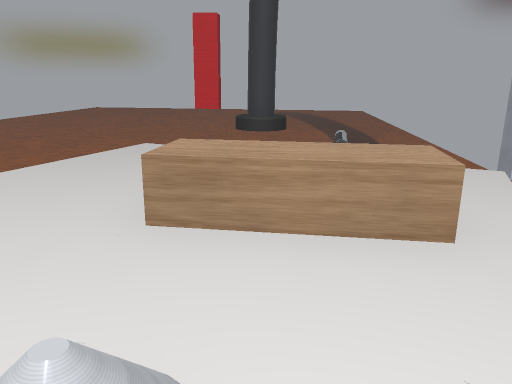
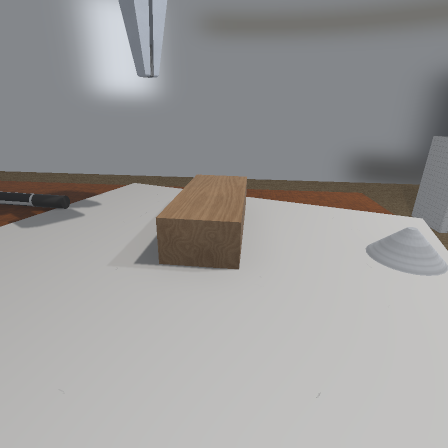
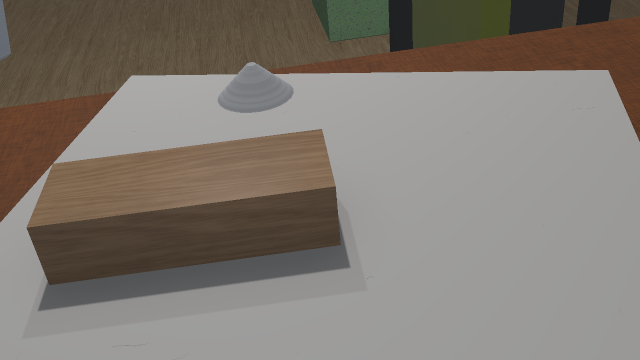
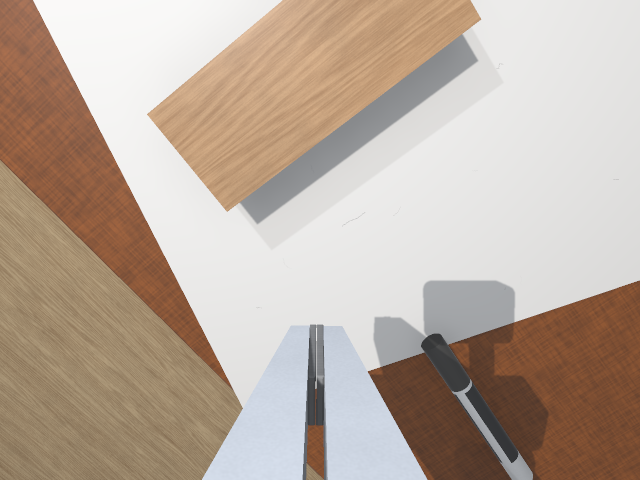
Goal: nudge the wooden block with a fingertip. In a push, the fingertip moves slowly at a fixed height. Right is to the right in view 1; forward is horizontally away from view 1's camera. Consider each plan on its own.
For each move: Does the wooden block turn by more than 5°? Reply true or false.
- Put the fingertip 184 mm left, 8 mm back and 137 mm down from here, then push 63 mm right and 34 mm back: false
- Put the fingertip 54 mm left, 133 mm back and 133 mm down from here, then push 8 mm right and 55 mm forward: true
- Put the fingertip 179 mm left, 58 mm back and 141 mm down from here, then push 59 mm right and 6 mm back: false
